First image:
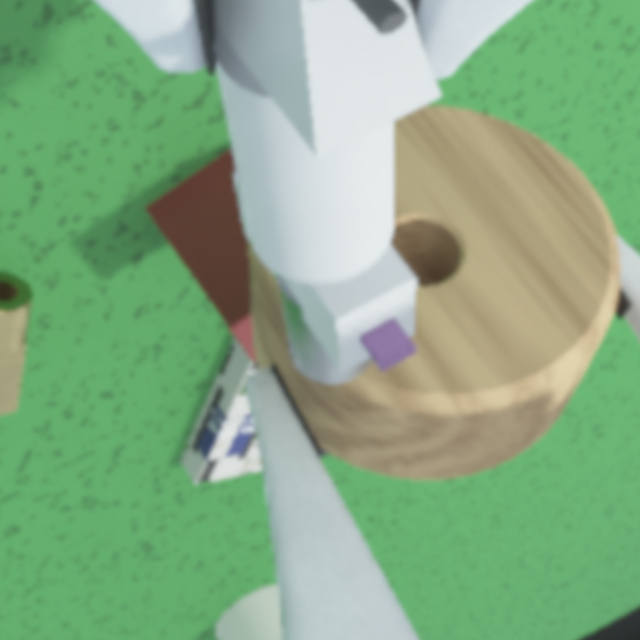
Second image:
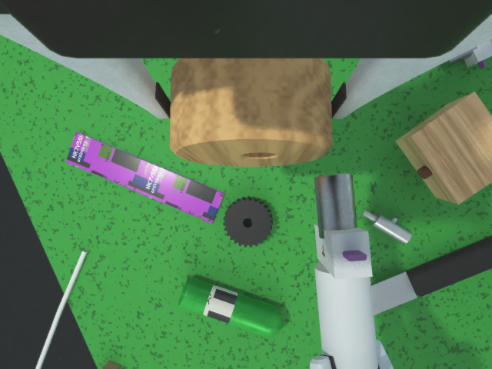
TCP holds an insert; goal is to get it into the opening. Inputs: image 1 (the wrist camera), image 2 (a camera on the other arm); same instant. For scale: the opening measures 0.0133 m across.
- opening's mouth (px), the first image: (421, 249)
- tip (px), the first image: (333, 347)
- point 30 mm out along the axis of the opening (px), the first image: (445, 129)
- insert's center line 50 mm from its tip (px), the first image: (310, 118)
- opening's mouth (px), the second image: (259, 156)
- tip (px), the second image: (332, 175)
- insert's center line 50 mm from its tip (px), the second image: (346, 322)
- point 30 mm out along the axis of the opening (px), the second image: (259, 232)
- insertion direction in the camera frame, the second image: [0.00, -1.00, 0.07]
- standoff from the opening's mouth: 9.3 mm
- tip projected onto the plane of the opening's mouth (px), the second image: (332, 148)
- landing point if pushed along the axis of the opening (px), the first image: (330, 376)
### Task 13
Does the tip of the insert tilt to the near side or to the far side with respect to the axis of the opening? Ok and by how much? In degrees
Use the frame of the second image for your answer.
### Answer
near side, 3°
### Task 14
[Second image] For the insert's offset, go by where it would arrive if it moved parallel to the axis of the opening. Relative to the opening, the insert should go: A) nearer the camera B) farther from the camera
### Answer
B
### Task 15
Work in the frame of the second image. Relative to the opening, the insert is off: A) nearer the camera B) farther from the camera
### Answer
A
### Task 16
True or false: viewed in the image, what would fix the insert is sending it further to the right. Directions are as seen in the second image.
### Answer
False
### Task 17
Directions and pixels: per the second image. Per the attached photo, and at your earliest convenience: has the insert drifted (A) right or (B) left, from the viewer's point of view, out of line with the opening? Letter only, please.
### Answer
A
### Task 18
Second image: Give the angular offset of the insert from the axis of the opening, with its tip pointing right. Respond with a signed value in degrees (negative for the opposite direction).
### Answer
-4
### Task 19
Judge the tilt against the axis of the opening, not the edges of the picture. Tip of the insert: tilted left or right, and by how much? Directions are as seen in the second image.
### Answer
Left by 4°
